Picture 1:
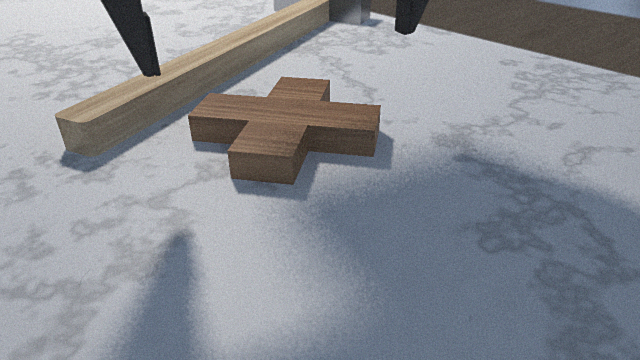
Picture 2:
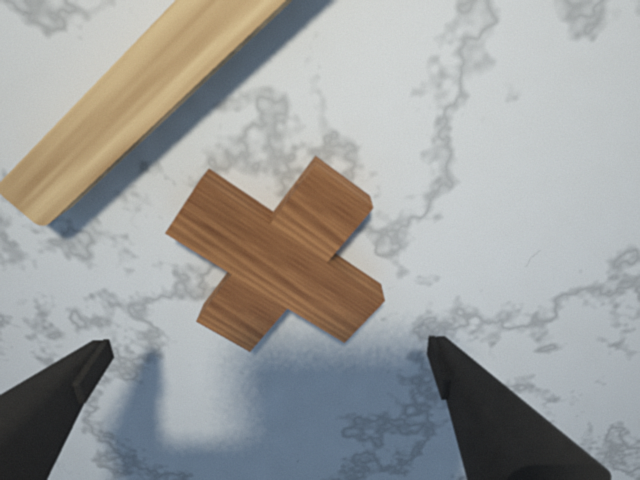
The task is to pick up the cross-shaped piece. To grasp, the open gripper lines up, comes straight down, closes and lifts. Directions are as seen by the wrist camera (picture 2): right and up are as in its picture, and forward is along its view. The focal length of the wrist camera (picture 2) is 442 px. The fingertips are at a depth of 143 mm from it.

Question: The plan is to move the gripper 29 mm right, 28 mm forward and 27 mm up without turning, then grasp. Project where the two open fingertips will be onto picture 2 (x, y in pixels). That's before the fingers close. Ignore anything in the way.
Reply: [220, 261] and [485, 257]

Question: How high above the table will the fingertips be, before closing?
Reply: 6 mm

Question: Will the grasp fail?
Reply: Yes.
